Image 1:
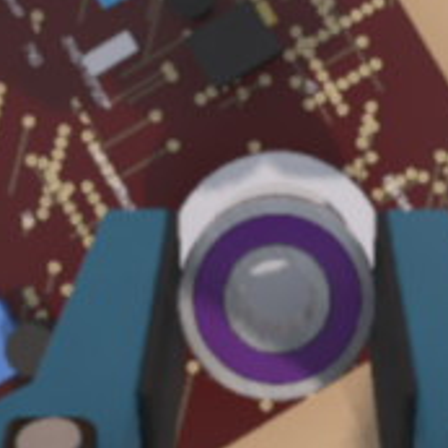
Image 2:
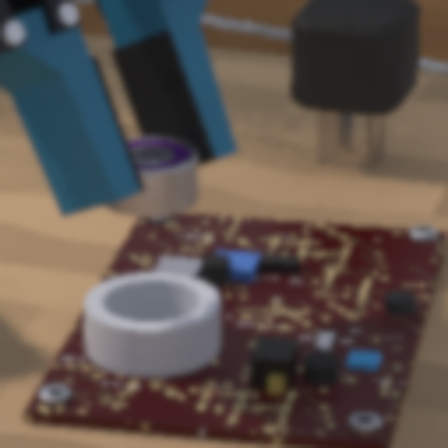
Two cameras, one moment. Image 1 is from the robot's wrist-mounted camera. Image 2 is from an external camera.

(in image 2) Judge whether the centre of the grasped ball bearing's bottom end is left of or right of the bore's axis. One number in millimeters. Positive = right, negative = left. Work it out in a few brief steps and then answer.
Leading end at (149,198), bore at (151,300)
Gap along the axis ≈ 24.1 mm
Pushed straight in, it lands at (151,300)
Its miss has a component of 0.0 px right
Scale that way ≈ 4.64 px/mm
Offset = 0.0 / 4.64 = 0.0 mm
Answer: 0.0

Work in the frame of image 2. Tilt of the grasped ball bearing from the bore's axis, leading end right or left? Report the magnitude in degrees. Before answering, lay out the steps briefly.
Leading end at (149,198)
10 mm back along its center line: (148,154)
If it were straight, that would be at (148,154)
The difference has a component of 0.1 px left
At about 4.78 px/mm, that's 0.1 / 4.78 = 0.0 mm
Its tail end leans asin(0.0 / 10) = 0° that way
Answer: 0°

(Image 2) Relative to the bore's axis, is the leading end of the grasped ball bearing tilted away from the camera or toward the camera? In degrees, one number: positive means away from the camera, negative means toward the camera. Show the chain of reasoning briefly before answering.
If it were straight, the grasped ball bearing would be seen about 67° from end-on
It's seen about 67° from end-on
Its tail end leans 67 - 67 = 0°
Answer: 0

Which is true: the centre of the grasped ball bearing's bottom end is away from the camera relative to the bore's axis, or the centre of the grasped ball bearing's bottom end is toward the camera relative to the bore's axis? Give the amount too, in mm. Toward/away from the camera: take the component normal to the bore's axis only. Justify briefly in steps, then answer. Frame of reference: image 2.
Leading end at (149,198), bore at (151,300)
Gap along the axis ≈ 24.1 mm
Pushed straight in, it lands at (151,300)
Its miss has a component of 0.0 px away from the camera
Scale that way ≈ 1.96 px/mm
Offset = 0.0 / 1.96 = 0.0 mm
Answer: 0.0 mm
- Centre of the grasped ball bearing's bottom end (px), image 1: (277,286)
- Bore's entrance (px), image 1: (277,262)
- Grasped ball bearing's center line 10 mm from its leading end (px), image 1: (277,298)
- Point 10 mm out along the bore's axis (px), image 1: (277,271)
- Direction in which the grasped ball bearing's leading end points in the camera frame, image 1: [0.00, 0.03, 1.00]
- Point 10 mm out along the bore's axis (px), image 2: (150,258)
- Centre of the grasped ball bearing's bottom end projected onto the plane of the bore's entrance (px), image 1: (277,262)
